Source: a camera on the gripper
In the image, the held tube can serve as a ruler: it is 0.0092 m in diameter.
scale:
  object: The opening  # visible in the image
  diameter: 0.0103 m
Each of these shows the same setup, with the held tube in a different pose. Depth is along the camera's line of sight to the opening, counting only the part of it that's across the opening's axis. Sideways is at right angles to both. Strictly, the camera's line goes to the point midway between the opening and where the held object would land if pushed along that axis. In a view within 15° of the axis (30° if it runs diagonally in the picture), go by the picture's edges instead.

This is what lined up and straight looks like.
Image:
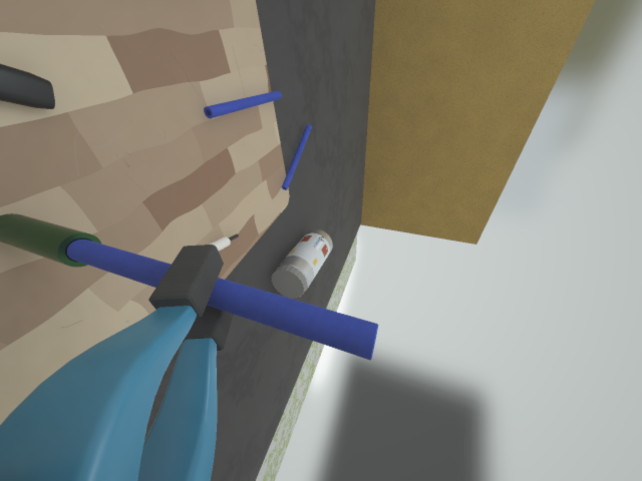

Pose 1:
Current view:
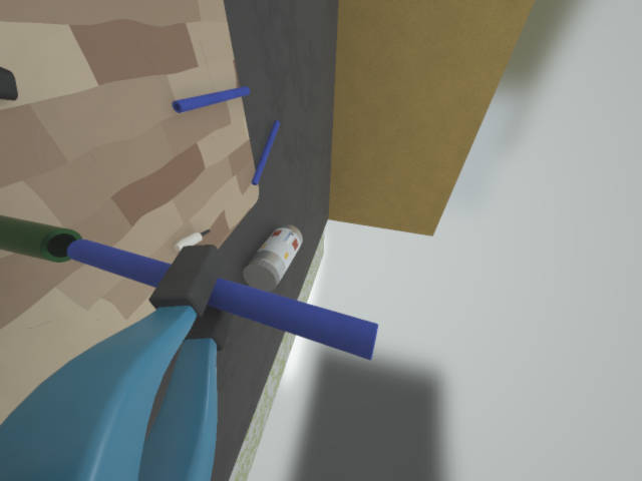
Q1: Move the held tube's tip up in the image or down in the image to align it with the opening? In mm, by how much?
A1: 0 mm
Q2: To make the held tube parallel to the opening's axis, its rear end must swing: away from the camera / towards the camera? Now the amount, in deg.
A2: 7° away
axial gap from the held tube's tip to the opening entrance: 9 mm
